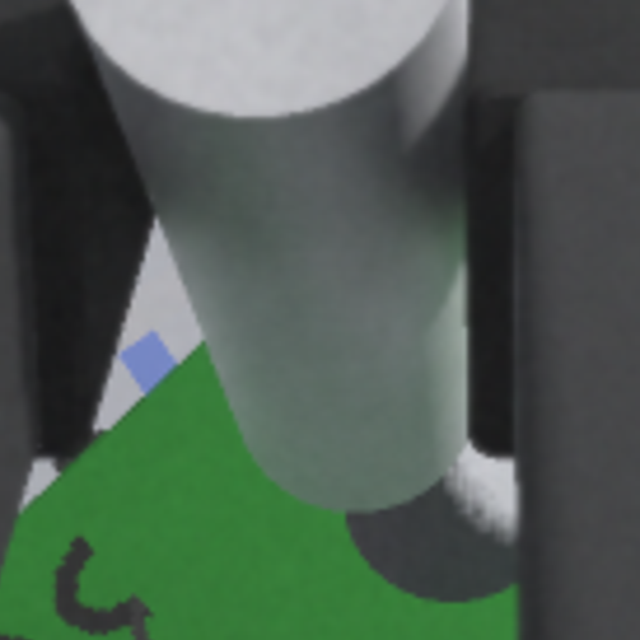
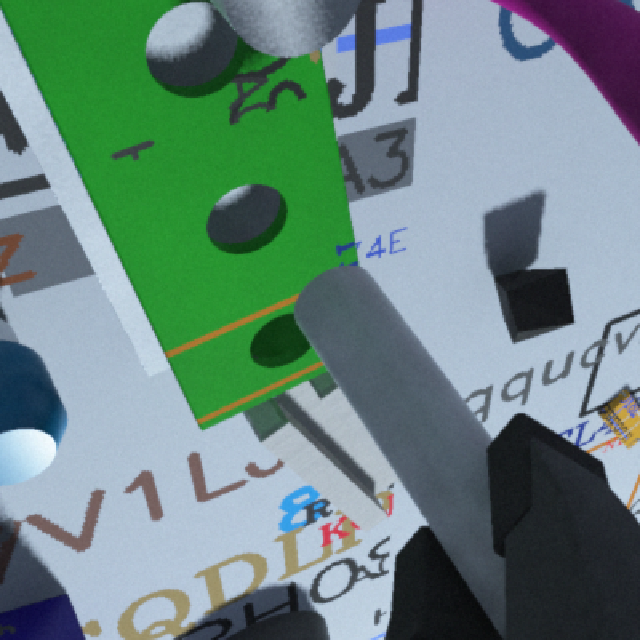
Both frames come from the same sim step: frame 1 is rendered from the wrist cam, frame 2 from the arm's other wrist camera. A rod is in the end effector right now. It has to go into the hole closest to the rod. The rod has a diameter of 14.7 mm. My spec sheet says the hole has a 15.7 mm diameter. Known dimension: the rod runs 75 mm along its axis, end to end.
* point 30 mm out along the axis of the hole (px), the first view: [438, 390]
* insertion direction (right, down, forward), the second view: [-0.55, -0.67, 0.50]
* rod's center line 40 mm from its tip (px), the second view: [456, 475]
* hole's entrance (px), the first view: [453, 488]
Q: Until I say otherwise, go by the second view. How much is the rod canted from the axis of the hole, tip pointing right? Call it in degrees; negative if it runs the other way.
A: 1
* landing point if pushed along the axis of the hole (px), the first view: [382, 485]
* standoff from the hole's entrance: 29 mm
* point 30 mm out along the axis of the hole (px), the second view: [320, 324]
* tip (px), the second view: [335, 300]
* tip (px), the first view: [357, 389]
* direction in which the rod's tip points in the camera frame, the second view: [-0.54, -0.68, 0.49]
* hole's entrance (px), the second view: [248, 220]
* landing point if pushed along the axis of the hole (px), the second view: [262, 199]
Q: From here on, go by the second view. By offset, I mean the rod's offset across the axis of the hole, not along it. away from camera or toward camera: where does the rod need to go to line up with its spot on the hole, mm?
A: away from camera, 2 mm
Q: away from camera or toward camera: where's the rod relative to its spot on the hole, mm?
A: toward camera, 2 mm
